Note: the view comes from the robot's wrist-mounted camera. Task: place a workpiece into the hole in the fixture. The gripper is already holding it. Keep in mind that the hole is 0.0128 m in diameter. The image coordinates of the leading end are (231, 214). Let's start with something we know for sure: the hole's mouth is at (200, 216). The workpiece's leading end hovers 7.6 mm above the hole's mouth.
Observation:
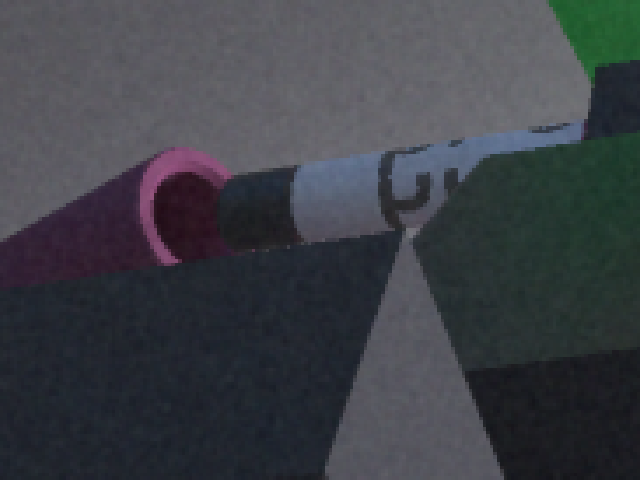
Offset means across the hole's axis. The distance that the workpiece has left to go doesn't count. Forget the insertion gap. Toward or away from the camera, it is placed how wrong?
Too much toward the camera
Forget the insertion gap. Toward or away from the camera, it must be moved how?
Away from the camera
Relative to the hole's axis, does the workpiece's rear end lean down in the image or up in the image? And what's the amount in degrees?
down, 18°
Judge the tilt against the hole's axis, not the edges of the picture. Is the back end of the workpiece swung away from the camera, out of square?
Yes
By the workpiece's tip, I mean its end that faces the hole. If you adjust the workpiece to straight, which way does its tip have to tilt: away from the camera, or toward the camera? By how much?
Away from the camera, 8 degrees
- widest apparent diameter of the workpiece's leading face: 61 px
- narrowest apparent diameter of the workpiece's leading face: 32 px
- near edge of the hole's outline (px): (165, 234)
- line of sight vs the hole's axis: 49°
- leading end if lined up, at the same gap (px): (248, 190)
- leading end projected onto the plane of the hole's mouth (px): (182, 240)
